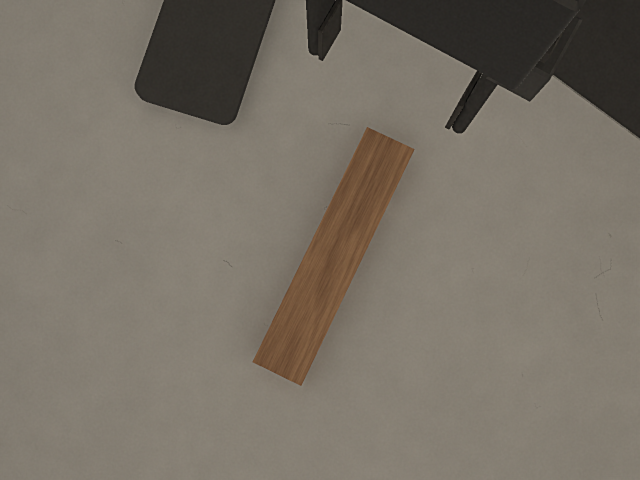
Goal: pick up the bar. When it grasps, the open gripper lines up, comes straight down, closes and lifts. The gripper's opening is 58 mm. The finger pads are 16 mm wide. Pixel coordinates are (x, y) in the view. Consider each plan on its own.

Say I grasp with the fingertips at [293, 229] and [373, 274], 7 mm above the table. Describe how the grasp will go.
It's held firmly, and lifts cleanly.

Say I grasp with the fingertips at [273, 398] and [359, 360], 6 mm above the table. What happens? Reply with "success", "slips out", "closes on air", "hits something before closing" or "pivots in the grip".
slips out

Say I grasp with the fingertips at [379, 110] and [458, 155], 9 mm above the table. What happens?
The fingers miss it, and close on air.
